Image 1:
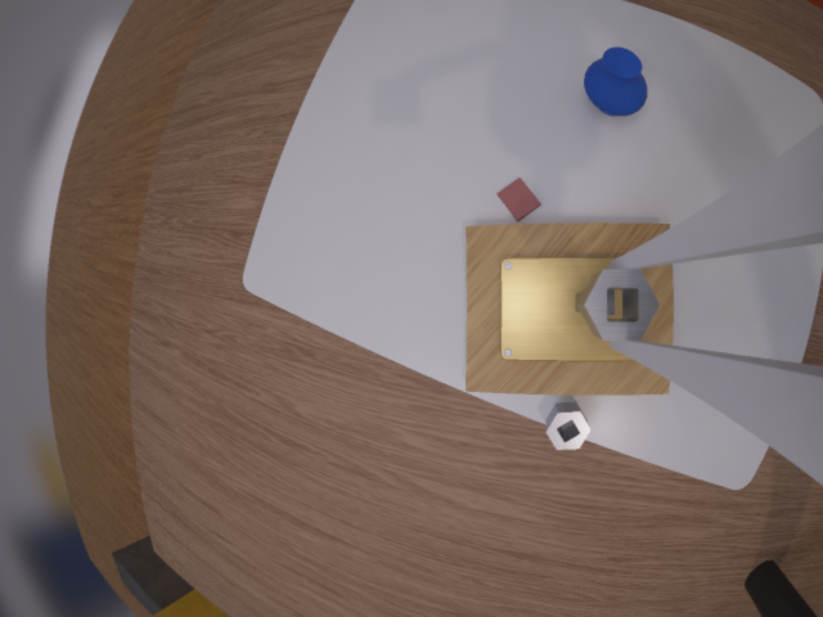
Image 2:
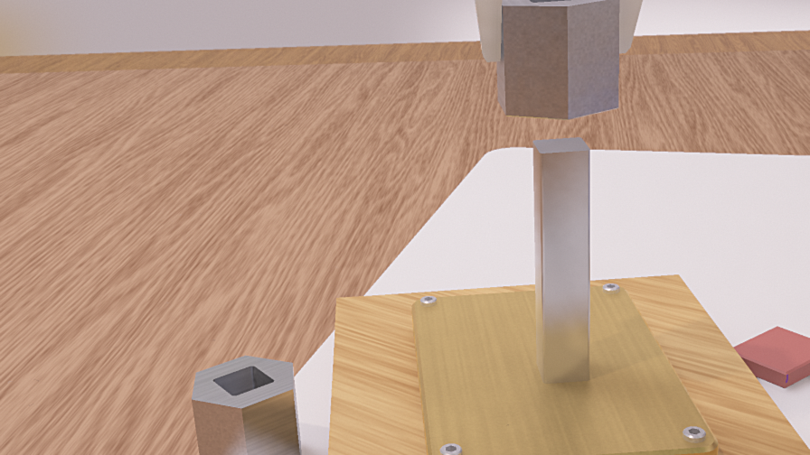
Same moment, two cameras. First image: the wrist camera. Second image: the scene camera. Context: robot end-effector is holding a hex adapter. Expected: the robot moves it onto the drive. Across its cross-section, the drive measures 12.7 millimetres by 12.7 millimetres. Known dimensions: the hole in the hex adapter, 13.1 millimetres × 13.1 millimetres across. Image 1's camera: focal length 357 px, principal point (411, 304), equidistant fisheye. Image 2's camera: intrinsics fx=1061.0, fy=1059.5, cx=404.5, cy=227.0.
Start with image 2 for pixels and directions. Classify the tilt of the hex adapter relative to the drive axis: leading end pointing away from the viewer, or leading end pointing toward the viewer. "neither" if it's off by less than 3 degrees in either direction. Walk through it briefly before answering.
Leading end at (556, 105)
20 mm back along its center line: (555, 24)
If it were straight, that would be at (555, 24)
The difference has a component of 0.0 px away from the viewer
At about 0.68 px/mm, that's 0.0 / 0.68 = 0.0 mm
Its back end leans asin(0.0 / 20) = 0° that way
=> neither
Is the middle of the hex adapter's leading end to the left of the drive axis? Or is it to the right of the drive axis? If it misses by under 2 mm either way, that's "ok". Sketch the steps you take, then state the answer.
Leading end at (556, 105), drive at (560, 145)
Gap along the axis ≈ 10.7 mm
Pushed straight on, it lands at (557, 146)
Its miss has a component of 3.9 px to the left
Scale that way ≈ 4.0 px/mm
Offset = 3.9 / 4.0 = 1.0 mm
=> ok
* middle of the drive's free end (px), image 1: (602, 302)
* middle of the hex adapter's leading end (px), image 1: (609, 304)
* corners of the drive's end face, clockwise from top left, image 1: (590, 288), (614, 288), (614, 315), (590, 315)
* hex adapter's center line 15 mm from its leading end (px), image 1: (616, 304)
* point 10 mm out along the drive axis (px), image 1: (606, 301)
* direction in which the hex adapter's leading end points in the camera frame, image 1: [0.34, 0.00, 0.94]
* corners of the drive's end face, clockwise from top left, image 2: (532, 140), (580, 137), (591, 150), (539, 153)
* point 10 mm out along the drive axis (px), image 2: (560, 106)
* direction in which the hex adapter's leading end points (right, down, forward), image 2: [0.06, 0.94, 0.34]
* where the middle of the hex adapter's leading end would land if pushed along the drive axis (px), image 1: (604, 304)
